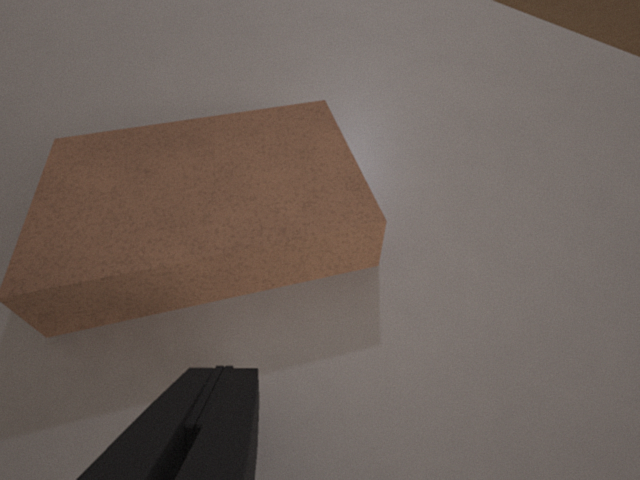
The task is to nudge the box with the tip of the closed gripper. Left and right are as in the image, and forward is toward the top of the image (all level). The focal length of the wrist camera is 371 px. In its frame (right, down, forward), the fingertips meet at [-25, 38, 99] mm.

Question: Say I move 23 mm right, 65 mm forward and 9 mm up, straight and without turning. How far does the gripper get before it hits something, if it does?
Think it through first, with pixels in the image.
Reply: Path of the gripper's tip: [226, 380] to [313, 191]
Height above the table: 12 mm to 21 mm
After 37 mm, a finger hits the box at [256, 255].
Answer: About 37 mm

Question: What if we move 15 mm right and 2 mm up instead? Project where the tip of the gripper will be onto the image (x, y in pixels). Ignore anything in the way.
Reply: [282, 377]
